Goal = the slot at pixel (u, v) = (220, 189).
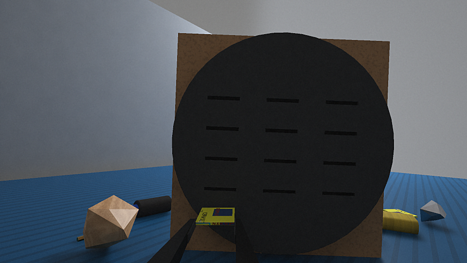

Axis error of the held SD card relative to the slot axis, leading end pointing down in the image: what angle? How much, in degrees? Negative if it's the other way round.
0.0

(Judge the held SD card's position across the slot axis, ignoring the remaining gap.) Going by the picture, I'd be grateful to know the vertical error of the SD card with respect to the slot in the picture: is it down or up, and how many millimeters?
Down, 13.4 mm

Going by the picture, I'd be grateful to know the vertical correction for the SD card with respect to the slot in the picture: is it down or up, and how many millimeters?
Up, 13.4 mm

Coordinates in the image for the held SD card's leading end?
(218, 209)

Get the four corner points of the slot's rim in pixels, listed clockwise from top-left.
(203, 186), (236, 188), (236, 191), (203, 190)

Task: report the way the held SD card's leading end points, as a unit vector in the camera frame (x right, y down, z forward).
[0.00, 0.00, 1.00]

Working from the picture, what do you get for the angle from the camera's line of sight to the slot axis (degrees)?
12.0

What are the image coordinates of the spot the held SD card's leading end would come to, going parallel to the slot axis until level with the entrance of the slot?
(218, 206)

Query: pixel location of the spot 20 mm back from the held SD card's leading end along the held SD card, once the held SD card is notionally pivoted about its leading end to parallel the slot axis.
(216, 217)
